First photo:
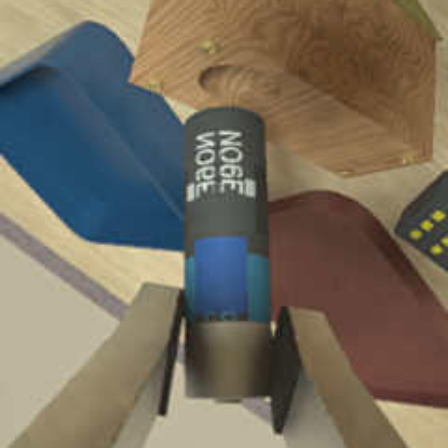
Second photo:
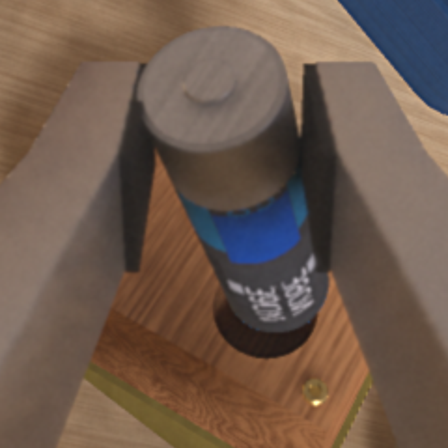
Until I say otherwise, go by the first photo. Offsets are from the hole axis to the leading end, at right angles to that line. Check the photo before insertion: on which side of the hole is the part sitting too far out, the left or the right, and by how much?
The left, 2.0 mm
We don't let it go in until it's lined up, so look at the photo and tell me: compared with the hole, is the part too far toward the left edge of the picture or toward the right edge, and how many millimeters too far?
Toward the left edge, 2.0 mm
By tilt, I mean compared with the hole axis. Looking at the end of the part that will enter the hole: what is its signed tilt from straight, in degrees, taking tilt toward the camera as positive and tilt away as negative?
-3°
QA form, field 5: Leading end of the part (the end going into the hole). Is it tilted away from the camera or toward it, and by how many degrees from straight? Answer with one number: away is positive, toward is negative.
3°
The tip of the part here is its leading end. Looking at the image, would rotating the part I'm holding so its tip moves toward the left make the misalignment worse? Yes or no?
Yes
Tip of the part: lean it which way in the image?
Right
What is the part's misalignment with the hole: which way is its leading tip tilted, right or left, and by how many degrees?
Left, 10 degrees
